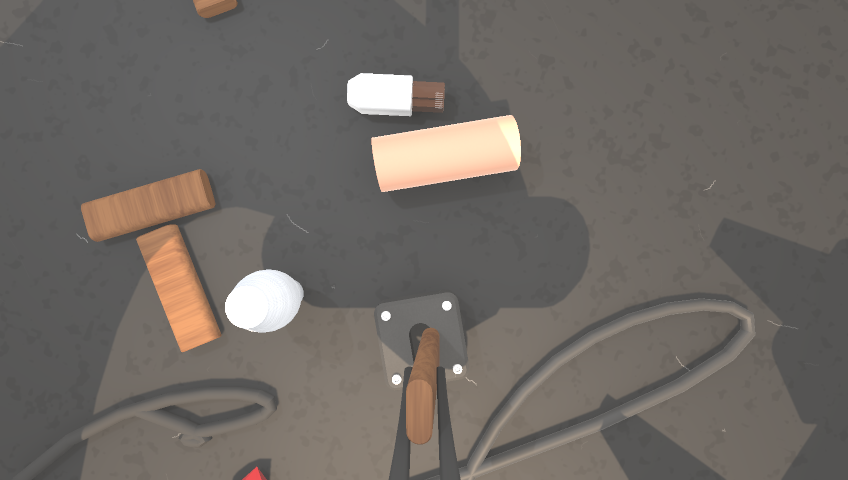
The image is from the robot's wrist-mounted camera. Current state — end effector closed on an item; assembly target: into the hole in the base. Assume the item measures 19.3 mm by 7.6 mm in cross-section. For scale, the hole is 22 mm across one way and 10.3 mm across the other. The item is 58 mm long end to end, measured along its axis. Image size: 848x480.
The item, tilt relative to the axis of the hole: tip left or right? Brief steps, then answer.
Tip at x=430, y=349
50 mm back along its center line: x=421, y=400
If it were straight, that would be at x=433, y=391
The difference has a component of 12.4 px left
At about 3.25 px/mm, that's 12.4 / 3.25 = 3.8 mm
Its back end leans asin(3.8 / 50) = 4° that way, so its tip points right
Answer: Right

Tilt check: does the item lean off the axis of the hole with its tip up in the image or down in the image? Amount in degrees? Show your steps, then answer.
Tip at x=430, y=349
50 mm back along its center line: x=421, y=400
If it were straight, that would be at x=433, y=391
The difference has a component of 9.4 px down in the image
At about 3.27 px/mm, that's 9.4 / 3.27 = 2.9 mm
Its back end leans asin(2.9 / 50) = 3° that way, so its tip points up in the image
Answer: Up, 3°

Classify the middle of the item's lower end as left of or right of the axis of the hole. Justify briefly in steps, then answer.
Tip at x=430, y=349, hole at x=422, y=347
Gap along the axis ≈ 0.8 mm
Pushed straight in, it lands at x=430, y=348
Its miss has a component of 8.1 px right
Scale that way ≈ 2.26 px/mm
Offset = 8.1 / 2.26 = 3.6 mm
Answer: Right

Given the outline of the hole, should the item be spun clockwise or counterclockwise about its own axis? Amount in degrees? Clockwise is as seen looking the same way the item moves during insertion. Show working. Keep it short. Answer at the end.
Across its tip, its midline runs from x=423, y=348 to x=438, y=349
Matched to the hole, that would run from x=423, y=350 to x=438, y=347
So it's rolled about 10° clockwise
Answer: Counterclockwise, 10°

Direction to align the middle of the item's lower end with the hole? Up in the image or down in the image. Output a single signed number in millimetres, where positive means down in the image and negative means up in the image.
-0.3

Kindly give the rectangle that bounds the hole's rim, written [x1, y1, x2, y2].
[409, 323, 436, 372]

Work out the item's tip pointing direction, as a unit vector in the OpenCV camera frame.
[0.08, -0.04, 1.00]

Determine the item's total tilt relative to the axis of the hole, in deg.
5°
